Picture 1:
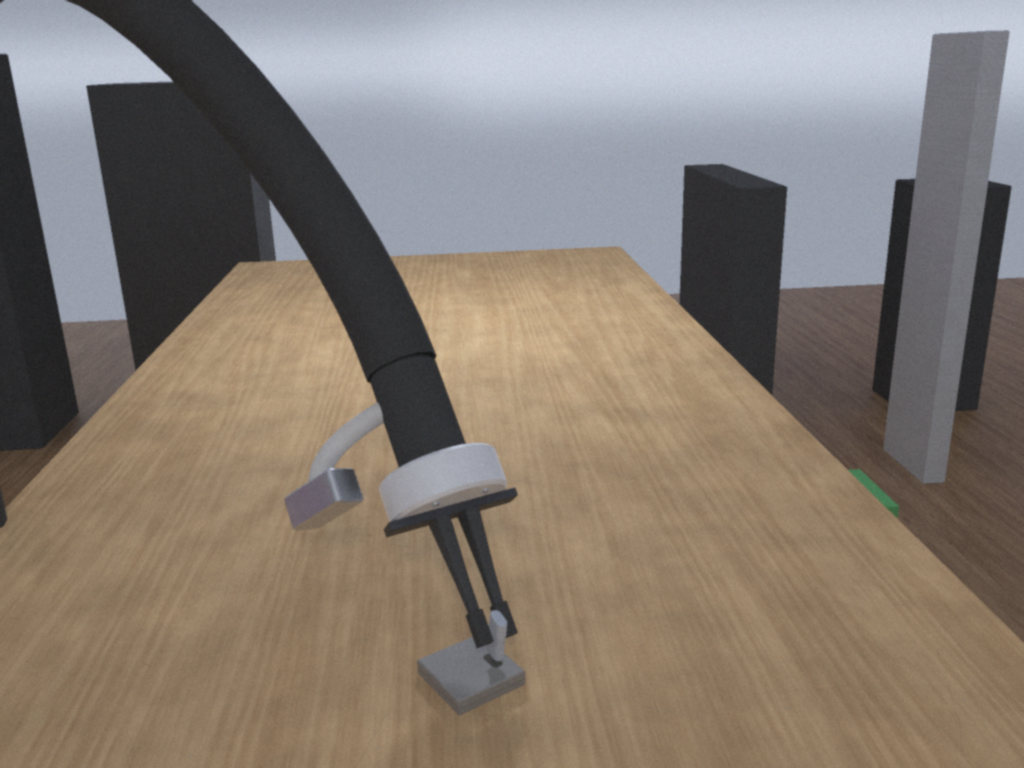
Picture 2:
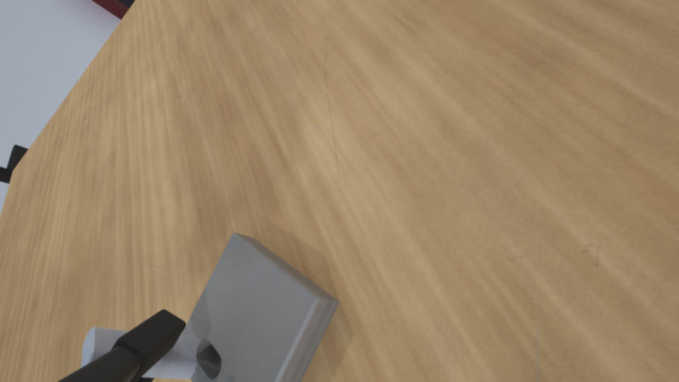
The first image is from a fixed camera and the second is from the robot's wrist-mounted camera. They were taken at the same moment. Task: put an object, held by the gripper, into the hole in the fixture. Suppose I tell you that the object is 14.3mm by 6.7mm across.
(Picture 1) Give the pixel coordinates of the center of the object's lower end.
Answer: (495, 653)

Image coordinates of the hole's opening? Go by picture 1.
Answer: (493, 660)

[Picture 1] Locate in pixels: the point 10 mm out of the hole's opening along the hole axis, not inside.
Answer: (492, 646)

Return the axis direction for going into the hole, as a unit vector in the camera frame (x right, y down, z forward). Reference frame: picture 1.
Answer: [0.03, 0.94, 0.33]

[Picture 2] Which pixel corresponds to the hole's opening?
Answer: (208, 358)

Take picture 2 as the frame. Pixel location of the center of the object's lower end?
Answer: (189, 358)

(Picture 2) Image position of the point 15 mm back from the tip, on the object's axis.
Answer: (139, 353)

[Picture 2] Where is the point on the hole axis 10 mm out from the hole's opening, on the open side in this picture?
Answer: (179, 358)

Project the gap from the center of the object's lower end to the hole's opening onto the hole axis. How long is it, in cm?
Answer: 0.6 cm

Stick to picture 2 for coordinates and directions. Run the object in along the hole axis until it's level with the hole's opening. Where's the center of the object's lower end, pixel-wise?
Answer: (205, 357)

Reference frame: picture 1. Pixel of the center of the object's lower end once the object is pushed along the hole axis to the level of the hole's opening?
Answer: (495, 661)

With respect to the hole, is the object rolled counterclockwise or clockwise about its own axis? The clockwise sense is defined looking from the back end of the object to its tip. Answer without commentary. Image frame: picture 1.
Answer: Clockwise

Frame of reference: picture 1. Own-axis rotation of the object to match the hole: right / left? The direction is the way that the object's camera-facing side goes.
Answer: Right

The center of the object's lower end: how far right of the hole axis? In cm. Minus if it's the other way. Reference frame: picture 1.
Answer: 0.1

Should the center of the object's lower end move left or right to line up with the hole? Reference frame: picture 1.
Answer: Left

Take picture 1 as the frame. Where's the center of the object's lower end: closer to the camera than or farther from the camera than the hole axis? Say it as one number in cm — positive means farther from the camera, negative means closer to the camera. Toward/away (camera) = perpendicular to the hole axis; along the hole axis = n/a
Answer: -0.1

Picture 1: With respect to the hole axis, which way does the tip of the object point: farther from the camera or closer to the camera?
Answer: Farther

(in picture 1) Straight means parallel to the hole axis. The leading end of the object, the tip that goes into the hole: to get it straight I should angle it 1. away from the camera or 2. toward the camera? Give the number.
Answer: 2

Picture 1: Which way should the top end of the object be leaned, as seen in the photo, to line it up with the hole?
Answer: Left

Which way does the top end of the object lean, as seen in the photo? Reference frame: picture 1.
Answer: Right
